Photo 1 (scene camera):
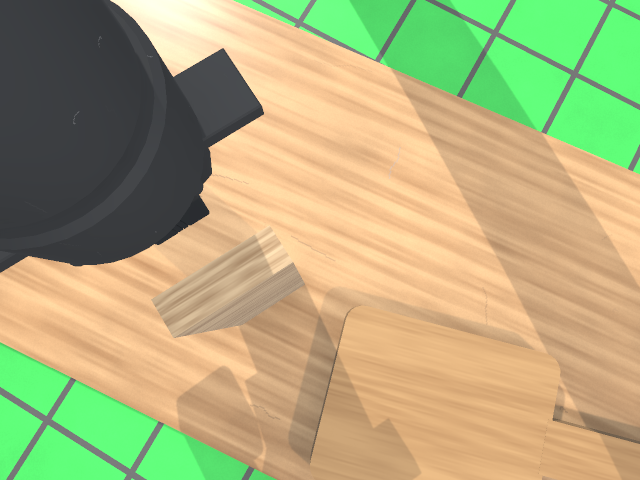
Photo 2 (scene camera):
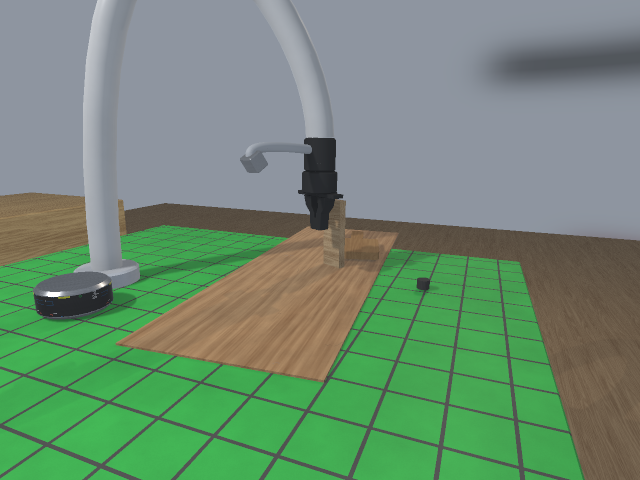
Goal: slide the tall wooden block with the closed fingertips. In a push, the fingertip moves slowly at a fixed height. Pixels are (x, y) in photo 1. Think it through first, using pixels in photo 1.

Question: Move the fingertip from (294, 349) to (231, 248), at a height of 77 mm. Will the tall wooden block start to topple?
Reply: Center of mass: (251, 289)
The push is 77 mm up, and the edge of the base is 7 mm past the center of mass.
Tipping takes table friction over about 0.1, and most tables have more.
Answer: Yes
